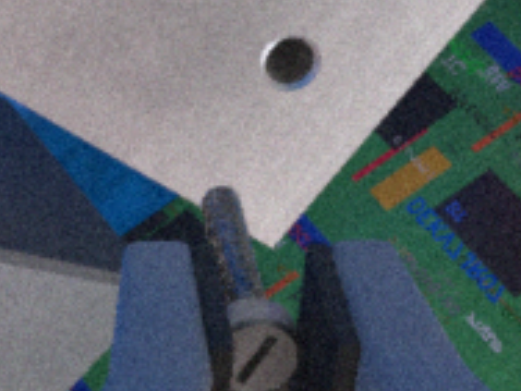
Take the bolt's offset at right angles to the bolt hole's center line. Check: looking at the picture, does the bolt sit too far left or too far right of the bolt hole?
Too far left

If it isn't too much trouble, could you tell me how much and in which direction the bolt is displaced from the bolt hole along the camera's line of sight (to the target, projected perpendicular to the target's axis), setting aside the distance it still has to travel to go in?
8 mm away from the camera

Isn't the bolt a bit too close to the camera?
No

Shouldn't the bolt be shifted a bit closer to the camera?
Yes
